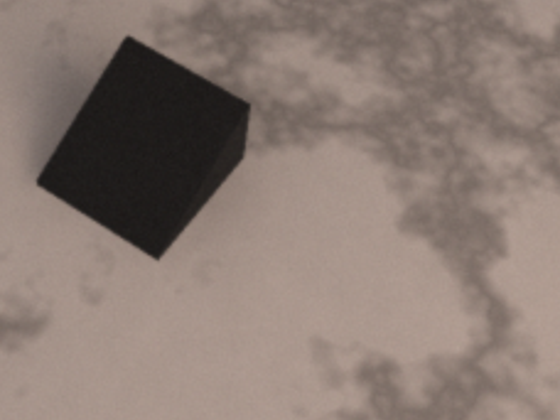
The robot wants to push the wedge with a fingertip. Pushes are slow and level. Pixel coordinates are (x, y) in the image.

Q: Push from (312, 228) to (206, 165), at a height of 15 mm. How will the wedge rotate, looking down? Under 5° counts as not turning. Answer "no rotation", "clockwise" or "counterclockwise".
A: no rotation
